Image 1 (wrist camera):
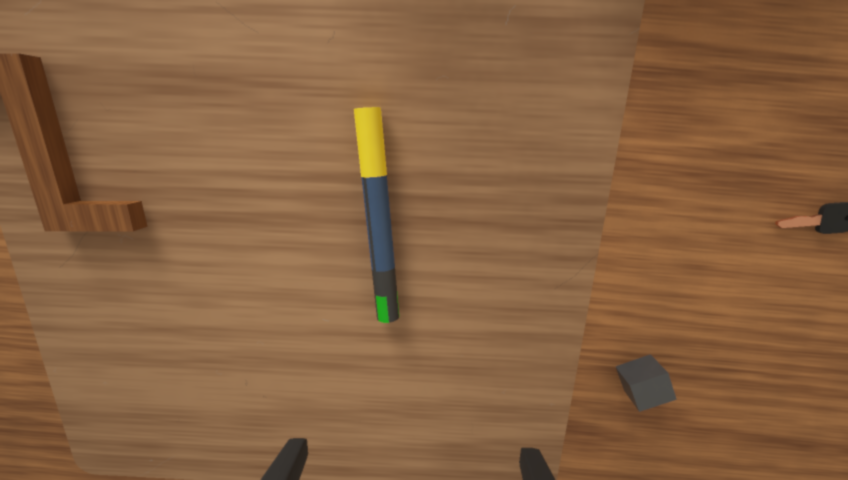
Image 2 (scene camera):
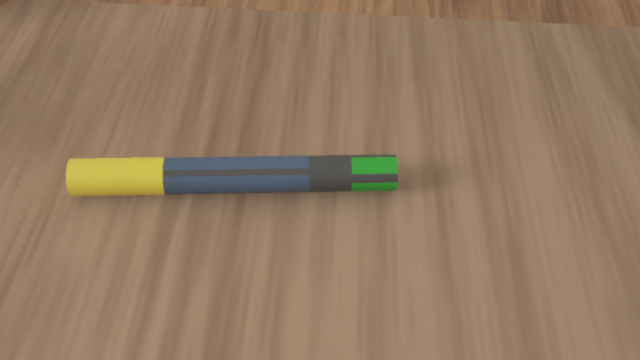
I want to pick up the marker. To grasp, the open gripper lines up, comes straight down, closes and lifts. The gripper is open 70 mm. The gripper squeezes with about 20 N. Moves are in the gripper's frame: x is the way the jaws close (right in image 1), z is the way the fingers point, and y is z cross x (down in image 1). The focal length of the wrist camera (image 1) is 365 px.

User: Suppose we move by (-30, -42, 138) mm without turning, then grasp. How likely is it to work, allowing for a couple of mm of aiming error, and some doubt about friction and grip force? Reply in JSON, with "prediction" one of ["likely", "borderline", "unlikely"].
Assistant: {"prediction": "likely"}

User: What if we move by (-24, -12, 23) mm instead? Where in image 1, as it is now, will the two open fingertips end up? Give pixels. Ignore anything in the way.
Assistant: (263, 368) and (446, 375)

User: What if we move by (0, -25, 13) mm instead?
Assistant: (315, 359) and (518, 366)
